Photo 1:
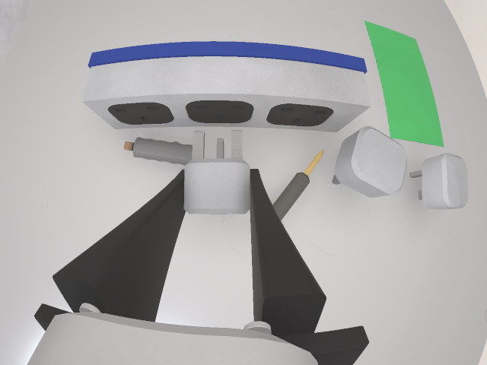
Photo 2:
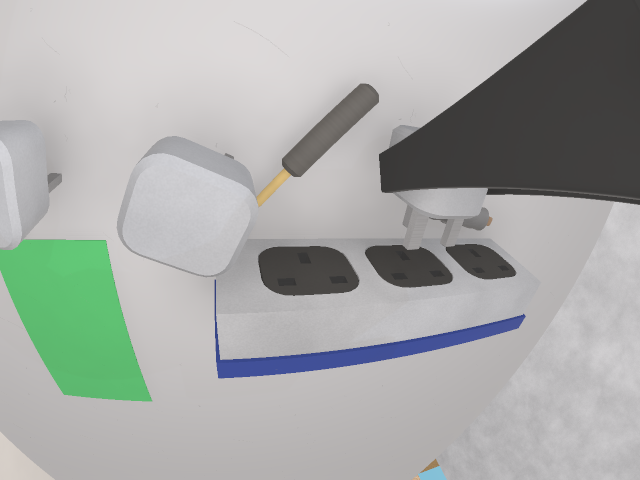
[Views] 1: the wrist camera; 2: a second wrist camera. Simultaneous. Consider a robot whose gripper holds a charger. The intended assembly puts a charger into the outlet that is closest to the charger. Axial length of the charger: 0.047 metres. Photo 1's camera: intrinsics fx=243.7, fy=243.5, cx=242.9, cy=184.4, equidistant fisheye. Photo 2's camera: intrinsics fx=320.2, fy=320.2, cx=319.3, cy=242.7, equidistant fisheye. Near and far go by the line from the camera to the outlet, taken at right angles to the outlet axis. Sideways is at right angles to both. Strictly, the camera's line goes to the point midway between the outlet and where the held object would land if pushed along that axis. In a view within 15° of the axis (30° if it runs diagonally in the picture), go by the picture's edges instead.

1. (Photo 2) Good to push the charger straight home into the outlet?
No. Roll the charger 4 deg clockwise, as seen from its rear end. Then push it straight in.
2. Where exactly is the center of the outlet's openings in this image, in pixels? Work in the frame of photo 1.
(219, 113)
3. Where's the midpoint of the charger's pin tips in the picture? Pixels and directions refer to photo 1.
(219, 136)
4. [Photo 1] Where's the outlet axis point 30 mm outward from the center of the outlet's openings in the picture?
(218, 159)
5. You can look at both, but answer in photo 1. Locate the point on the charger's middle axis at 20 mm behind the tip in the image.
(218, 168)
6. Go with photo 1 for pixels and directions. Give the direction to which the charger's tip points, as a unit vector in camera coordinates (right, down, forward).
[-0.01, -0.99, 0.12]
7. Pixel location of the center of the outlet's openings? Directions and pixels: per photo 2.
(409, 263)
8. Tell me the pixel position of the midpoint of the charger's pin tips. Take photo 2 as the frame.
(418, 235)
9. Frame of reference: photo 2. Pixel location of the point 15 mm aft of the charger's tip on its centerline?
(426, 207)
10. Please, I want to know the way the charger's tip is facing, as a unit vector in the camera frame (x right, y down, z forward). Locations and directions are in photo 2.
[-0.14, 0.86, 0.49]
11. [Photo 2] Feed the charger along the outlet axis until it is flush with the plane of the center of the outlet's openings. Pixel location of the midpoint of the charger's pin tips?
(409, 263)
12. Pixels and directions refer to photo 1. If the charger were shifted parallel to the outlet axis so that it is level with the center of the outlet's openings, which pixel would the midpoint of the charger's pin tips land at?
(220, 113)
